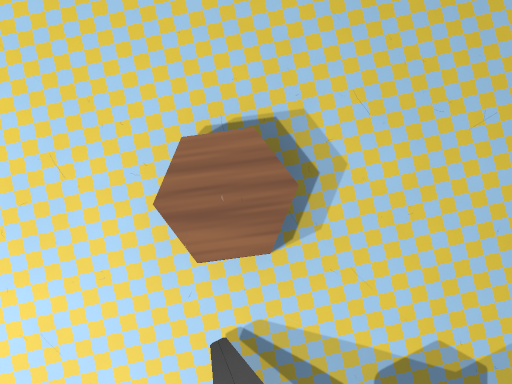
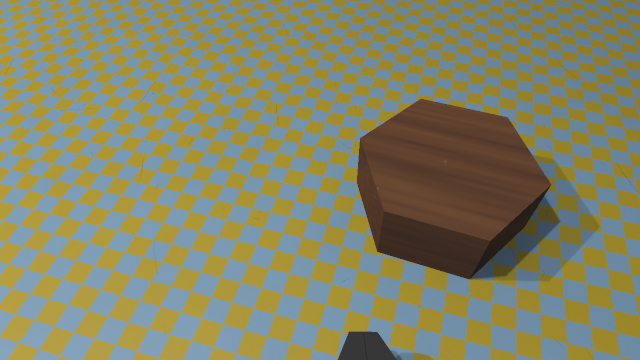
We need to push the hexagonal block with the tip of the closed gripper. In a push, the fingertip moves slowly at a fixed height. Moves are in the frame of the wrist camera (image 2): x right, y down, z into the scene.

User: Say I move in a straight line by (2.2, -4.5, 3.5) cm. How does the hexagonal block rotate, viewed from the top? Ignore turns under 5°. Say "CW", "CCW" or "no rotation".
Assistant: CW

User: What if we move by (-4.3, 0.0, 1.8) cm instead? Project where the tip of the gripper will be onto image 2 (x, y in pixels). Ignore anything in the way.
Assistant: (233, 321)

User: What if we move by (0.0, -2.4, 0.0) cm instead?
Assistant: (362, 261)

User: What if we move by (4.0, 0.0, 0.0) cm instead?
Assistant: (494, 339)
